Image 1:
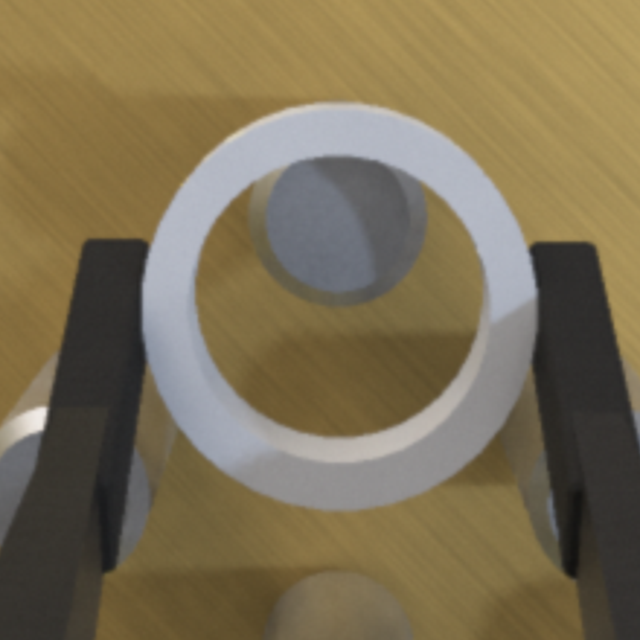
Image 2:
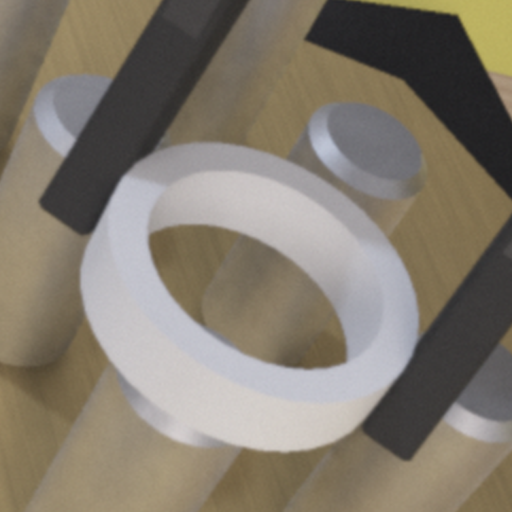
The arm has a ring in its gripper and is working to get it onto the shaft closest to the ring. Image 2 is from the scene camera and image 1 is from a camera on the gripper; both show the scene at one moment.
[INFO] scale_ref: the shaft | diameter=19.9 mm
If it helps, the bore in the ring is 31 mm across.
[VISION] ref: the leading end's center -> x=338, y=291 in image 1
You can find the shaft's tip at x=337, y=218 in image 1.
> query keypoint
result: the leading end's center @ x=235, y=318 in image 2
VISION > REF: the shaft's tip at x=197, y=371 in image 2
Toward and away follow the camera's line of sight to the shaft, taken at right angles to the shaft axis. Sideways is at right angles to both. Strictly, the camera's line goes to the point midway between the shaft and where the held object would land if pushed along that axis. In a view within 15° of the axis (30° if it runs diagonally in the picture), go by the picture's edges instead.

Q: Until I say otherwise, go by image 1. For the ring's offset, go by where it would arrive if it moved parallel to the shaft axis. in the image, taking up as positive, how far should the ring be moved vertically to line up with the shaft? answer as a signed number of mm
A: +7.1 mm

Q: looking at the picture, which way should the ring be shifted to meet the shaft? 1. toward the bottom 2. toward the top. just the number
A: 2

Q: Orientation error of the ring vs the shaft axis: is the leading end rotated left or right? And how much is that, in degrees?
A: 0°
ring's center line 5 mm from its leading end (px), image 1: x=338, y=299
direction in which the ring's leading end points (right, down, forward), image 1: [0.03, 0.07, 1.00]
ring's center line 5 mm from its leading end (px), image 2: x=251, y=292
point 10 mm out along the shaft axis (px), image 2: x=229, y=321
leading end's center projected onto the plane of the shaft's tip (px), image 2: x=221, y=339
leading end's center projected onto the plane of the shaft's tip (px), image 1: x=338, y=284

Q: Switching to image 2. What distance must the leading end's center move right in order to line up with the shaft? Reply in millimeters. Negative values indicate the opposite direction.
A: -0.4
